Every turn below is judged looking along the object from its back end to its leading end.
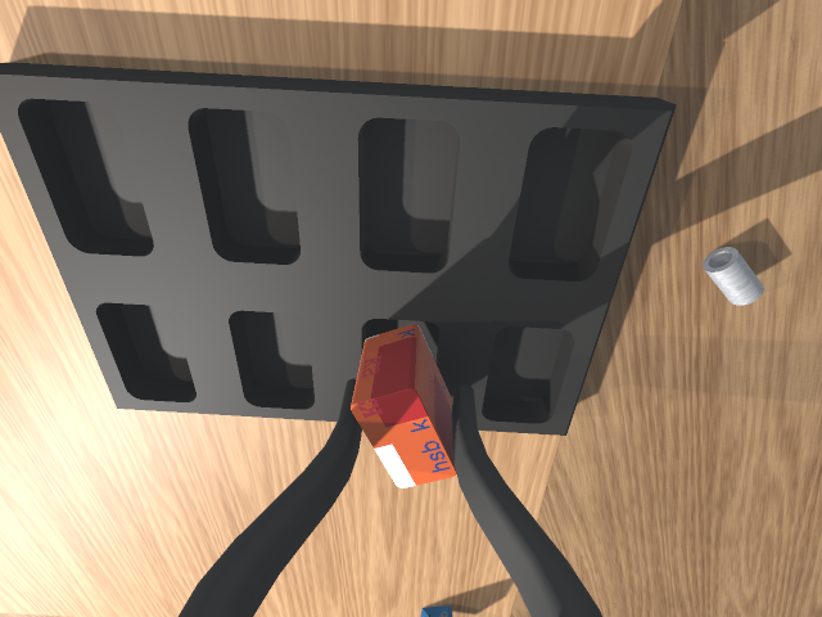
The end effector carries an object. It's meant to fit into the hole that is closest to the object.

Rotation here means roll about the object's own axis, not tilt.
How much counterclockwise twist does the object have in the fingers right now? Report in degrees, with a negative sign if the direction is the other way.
24

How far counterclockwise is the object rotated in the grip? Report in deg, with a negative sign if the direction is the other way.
24
